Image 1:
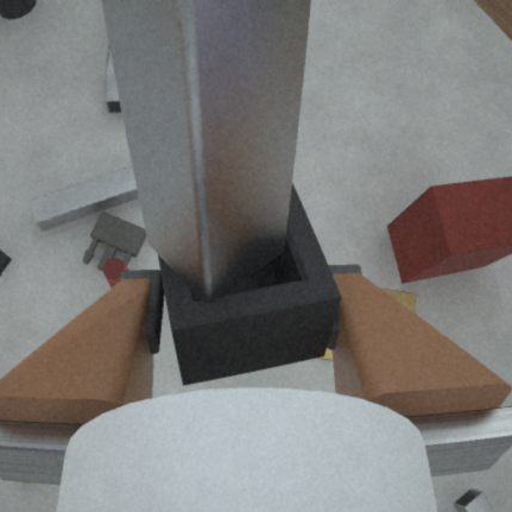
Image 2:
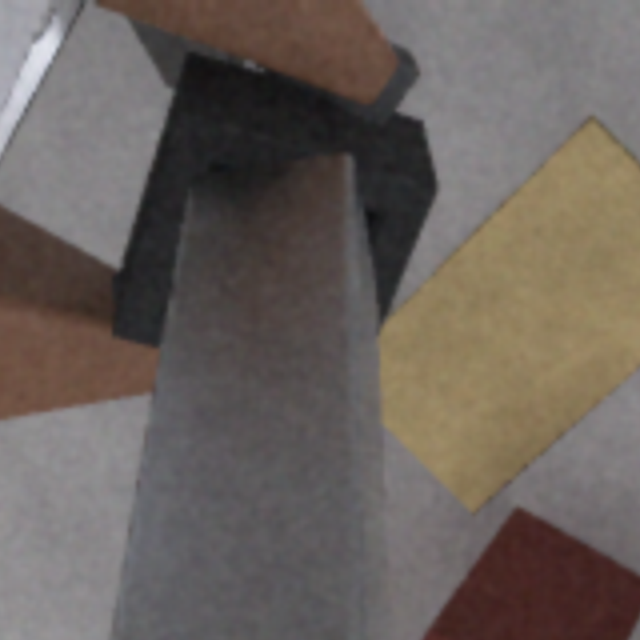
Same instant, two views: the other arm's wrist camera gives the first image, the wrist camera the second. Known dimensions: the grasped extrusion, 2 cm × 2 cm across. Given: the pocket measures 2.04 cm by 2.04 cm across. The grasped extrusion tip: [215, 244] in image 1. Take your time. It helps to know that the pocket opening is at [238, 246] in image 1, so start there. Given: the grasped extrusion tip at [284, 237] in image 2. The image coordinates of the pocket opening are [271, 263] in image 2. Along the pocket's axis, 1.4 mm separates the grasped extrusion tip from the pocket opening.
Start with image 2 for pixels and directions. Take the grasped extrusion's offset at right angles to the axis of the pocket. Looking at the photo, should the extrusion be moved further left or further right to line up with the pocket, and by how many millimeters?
Further left, 2 mm
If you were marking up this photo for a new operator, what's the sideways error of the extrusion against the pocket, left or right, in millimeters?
Right, 2 mm
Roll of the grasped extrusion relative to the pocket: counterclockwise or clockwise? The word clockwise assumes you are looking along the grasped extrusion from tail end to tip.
counterclockwise
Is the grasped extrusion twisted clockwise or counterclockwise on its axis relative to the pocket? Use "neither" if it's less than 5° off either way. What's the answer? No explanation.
counterclockwise
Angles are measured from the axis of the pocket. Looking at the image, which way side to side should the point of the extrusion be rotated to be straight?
Left
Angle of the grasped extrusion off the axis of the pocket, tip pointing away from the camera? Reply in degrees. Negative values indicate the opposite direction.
1
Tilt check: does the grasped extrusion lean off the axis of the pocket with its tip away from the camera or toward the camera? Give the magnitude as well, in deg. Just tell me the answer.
away, 1°
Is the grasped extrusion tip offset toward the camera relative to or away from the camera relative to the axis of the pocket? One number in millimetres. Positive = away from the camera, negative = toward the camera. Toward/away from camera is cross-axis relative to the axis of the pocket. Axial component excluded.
-4
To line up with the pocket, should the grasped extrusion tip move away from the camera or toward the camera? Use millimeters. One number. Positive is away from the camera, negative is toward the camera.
4
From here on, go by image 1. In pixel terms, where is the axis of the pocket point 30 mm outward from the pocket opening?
[238, 124]
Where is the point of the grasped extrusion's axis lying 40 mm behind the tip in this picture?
[207, 70]
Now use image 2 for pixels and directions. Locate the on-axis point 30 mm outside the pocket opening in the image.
[274, 380]
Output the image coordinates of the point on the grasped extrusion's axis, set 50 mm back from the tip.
[273, 439]
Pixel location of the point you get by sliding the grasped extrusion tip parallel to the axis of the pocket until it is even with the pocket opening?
[284, 232]
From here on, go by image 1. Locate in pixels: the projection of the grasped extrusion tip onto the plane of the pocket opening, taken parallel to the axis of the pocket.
[215, 249]
